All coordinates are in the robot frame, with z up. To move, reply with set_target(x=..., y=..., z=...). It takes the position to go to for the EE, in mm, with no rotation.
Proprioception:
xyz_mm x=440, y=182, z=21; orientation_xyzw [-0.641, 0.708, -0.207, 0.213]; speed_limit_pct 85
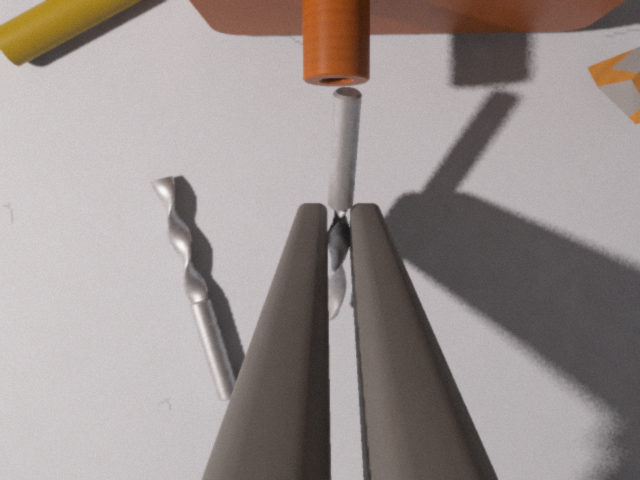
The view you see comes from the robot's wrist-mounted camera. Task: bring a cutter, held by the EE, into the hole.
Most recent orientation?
[-0.641, 0.708, -0.207, 0.213]
